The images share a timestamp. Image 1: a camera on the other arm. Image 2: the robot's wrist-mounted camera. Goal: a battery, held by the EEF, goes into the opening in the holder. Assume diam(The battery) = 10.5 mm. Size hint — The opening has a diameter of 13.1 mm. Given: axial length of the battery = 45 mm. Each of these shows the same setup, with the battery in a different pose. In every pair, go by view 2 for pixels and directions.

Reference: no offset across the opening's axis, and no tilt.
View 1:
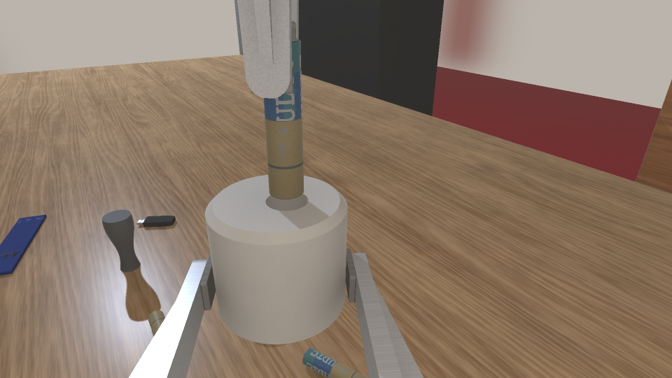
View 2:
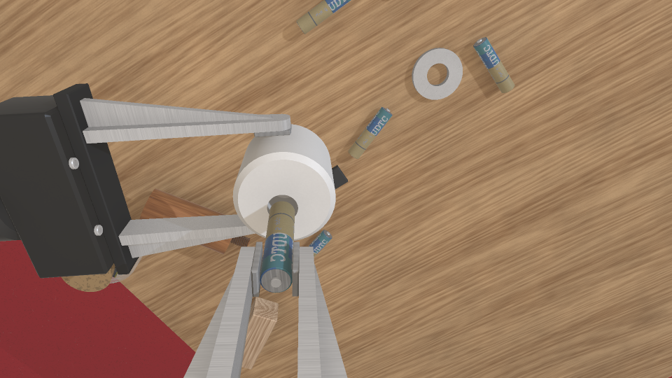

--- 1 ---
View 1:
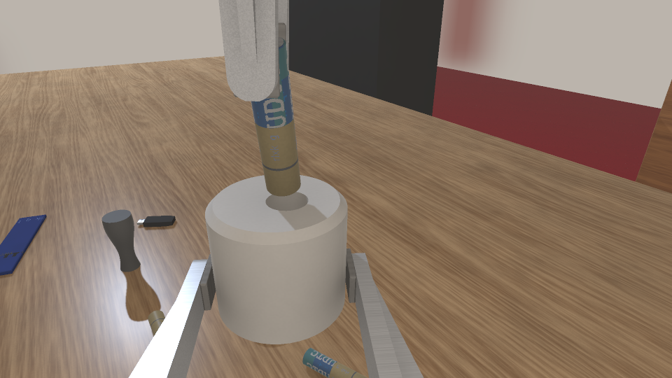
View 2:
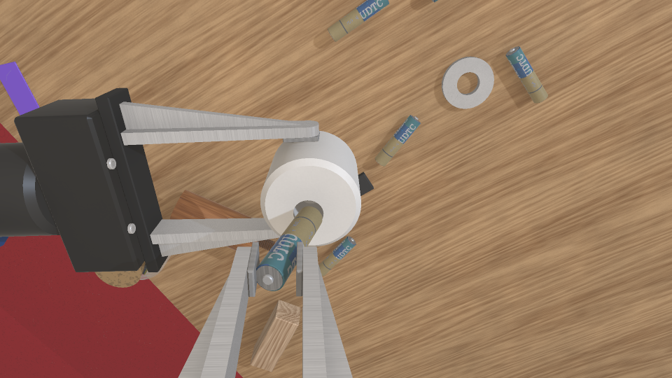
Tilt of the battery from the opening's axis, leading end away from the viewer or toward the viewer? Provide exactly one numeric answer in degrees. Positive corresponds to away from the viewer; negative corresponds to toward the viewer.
1
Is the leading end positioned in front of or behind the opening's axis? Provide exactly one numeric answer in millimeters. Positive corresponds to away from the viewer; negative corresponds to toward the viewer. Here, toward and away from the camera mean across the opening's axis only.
-1.1
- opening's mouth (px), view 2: [308, 213]
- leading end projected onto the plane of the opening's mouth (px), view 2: [311, 211]

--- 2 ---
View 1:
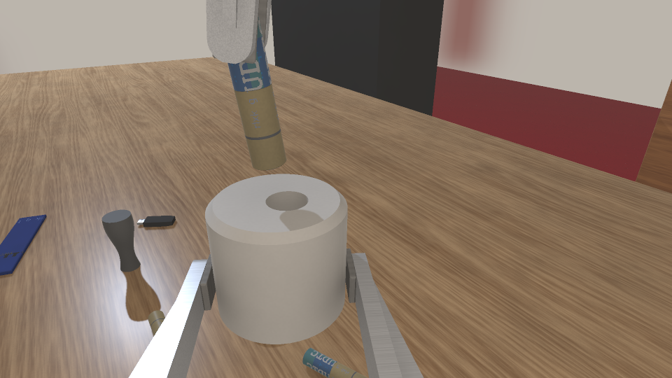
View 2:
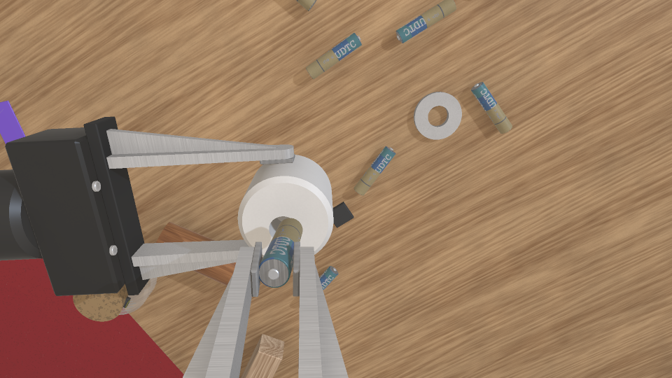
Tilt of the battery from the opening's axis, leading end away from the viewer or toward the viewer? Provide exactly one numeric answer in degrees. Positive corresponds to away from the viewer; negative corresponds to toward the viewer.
7
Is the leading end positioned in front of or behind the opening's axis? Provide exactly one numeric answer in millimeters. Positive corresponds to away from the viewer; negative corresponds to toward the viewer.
-5.8
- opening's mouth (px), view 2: [283, 229]
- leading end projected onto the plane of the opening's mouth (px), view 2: [292, 219]

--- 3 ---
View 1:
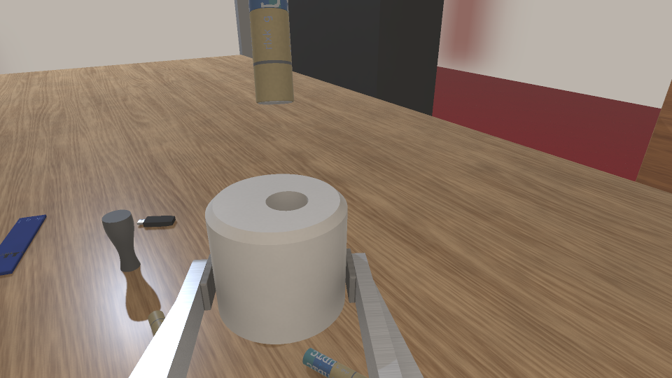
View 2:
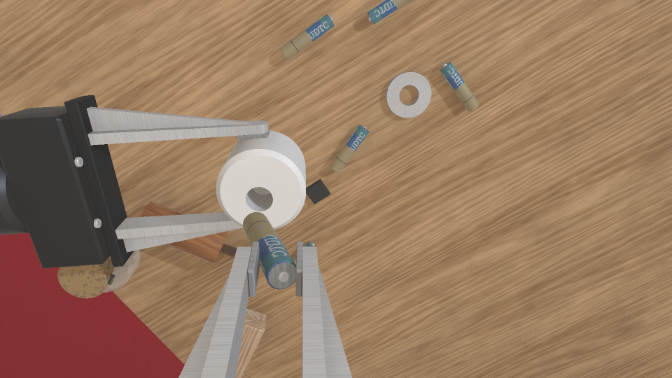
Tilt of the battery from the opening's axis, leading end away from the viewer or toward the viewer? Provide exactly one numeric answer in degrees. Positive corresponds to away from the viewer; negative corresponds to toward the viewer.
8
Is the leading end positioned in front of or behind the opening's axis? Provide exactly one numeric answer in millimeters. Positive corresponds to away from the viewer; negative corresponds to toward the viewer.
-2.5
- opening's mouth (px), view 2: [259, 199]
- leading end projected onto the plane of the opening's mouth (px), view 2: [261, 195]
